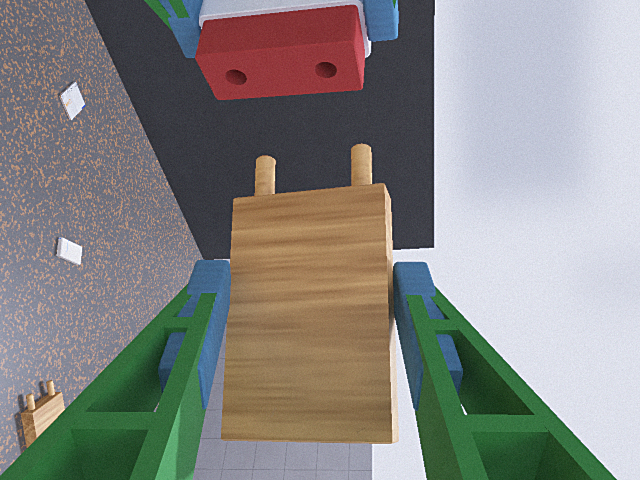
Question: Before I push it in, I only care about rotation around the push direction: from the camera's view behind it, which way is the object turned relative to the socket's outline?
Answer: Counterclockwise
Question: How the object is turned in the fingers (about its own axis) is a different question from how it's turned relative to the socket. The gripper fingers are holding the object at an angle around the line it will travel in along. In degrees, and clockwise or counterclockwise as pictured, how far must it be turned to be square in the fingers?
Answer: 16.2 degrees, clockwise
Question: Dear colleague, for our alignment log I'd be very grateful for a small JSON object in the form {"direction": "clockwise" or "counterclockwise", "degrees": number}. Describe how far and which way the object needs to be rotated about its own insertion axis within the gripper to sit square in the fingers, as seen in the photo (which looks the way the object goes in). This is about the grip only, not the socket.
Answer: {"direction": "clockwise", "degrees": 16.2}
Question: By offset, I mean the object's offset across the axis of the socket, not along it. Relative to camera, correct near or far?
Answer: Near
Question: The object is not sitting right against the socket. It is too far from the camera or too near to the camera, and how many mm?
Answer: Too far from the camera, by 1 mm.
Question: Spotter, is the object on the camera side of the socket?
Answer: No
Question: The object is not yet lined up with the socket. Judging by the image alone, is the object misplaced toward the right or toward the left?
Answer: Toward the right
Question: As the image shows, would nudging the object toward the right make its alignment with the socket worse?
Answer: Yes
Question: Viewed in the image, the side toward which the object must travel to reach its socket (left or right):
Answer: Left
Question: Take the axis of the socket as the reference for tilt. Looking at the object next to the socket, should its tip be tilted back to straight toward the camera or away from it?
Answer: Its tip should be tilted back away from the camera.
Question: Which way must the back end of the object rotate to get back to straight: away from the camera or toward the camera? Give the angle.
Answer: Toward the camera, 8.5°
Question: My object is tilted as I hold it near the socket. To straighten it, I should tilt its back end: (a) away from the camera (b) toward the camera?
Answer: b
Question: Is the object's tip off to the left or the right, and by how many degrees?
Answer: The left, 5.5°
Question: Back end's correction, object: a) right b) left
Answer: b
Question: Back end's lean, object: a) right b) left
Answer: a
